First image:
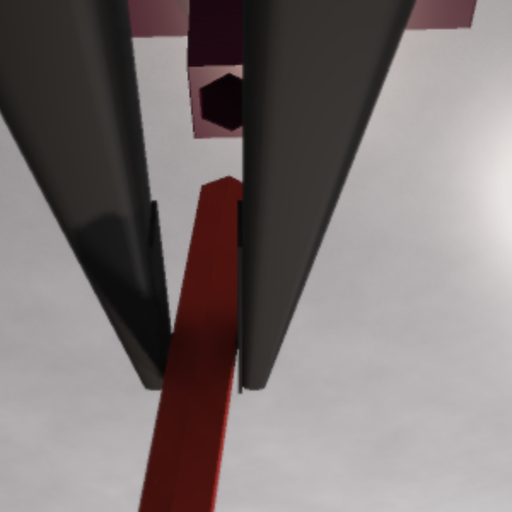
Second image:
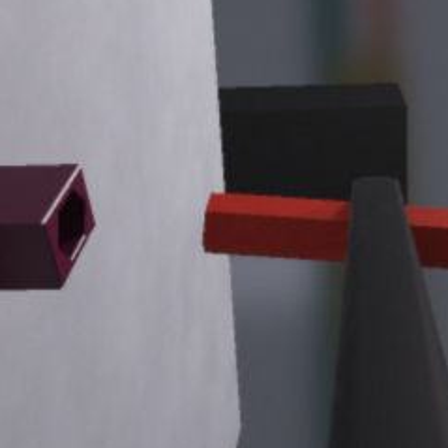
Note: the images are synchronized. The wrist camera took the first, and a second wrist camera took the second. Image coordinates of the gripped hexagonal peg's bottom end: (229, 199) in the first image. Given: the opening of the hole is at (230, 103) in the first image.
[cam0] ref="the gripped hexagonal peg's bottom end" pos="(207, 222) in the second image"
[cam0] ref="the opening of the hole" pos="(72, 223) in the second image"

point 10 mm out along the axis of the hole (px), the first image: (230, 134)
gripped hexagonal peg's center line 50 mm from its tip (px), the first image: (194, 408)
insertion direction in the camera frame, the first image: [0.00, -0.86, 0.52]
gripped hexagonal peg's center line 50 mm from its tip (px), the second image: (430, 237)
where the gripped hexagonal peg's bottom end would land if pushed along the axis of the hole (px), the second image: (71, 226)
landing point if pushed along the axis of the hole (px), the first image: (230, 100)
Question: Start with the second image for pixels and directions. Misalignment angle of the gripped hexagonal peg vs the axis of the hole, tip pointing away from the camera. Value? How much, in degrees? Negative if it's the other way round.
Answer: -3.9
